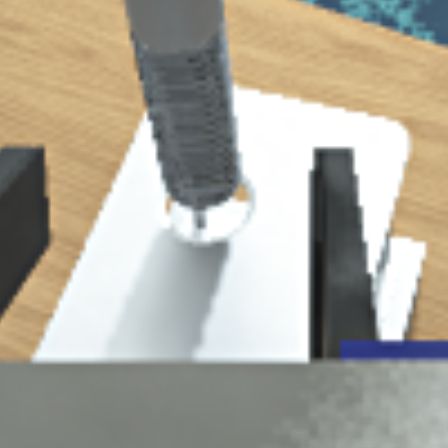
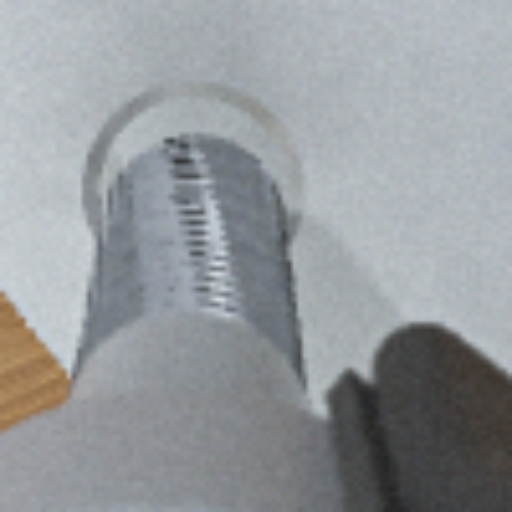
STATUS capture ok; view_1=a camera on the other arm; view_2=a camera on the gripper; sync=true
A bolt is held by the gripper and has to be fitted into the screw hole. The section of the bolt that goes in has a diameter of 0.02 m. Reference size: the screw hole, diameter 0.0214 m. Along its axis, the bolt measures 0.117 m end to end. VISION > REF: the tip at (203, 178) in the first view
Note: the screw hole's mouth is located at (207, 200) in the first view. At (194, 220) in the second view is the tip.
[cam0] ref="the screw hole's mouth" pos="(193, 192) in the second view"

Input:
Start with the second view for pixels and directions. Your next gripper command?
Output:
It's lined up and straight, so slide it straight in.
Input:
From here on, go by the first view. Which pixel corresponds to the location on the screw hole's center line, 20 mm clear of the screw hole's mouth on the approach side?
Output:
(199, 155)
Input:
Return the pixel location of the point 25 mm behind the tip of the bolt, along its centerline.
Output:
(192, 117)
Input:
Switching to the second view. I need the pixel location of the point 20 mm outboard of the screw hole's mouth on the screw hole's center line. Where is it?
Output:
(191, 244)
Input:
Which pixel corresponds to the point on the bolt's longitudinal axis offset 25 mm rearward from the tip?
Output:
(192, 292)
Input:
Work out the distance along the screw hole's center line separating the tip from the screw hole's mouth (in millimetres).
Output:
10.8 mm
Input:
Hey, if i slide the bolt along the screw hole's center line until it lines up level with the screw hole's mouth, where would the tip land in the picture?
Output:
(195, 193)
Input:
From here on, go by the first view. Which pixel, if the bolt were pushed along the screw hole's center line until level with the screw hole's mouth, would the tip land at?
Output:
(207, 201)
